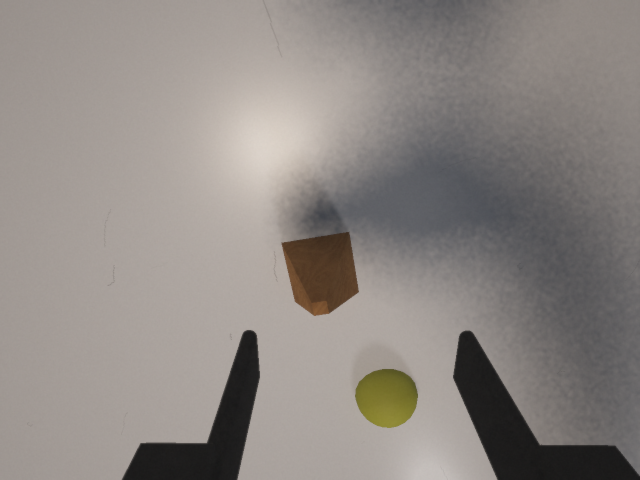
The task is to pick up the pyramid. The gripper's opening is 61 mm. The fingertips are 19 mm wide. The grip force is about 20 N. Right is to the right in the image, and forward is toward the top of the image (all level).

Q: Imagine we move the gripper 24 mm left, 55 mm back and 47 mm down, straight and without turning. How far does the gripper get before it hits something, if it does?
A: All the way

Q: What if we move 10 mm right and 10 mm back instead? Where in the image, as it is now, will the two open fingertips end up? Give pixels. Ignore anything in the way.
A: (292, 382) and (484, 383)
